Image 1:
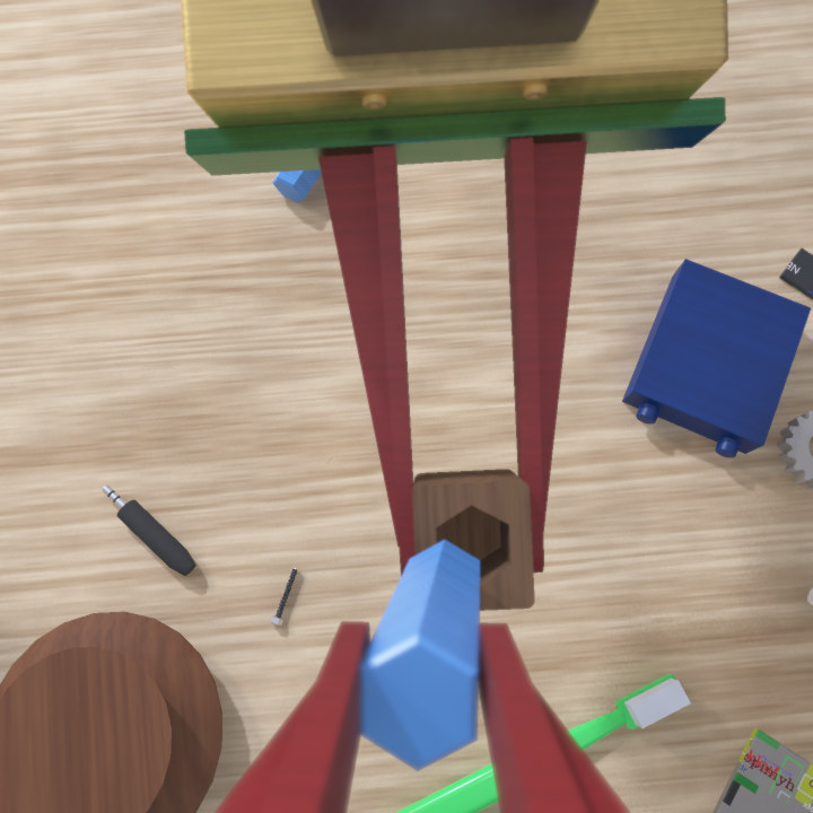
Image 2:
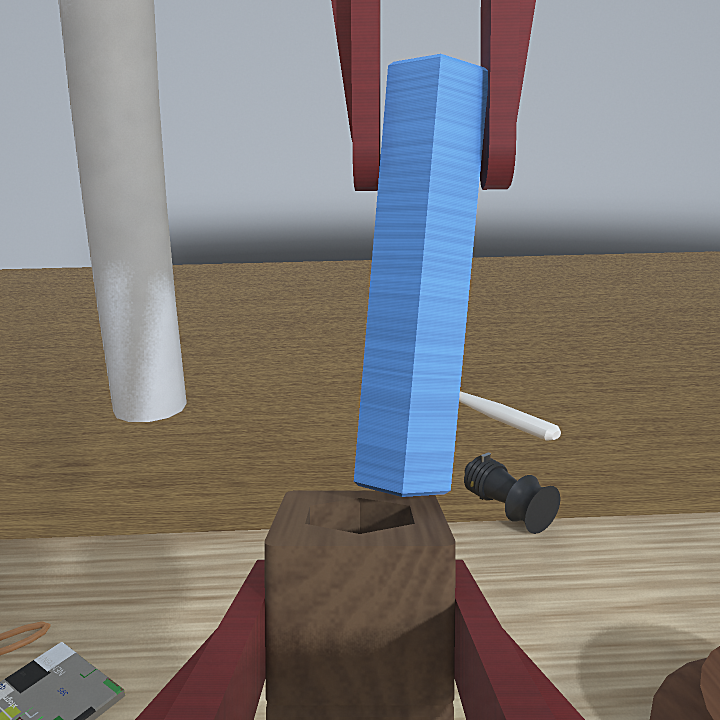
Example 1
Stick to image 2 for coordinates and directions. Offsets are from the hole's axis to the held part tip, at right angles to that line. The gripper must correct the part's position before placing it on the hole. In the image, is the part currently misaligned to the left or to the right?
To the right
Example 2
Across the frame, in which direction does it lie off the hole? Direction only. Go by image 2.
right
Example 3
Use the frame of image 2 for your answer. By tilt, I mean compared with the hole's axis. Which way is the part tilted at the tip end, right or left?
Left
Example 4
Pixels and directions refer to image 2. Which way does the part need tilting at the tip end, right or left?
Right
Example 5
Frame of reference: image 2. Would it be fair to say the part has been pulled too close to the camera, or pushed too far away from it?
pushed
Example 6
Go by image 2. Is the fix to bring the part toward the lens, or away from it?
Toward the lens, 6.5 mm.
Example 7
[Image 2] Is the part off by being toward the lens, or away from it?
Away from the lens, 6.5 mm.
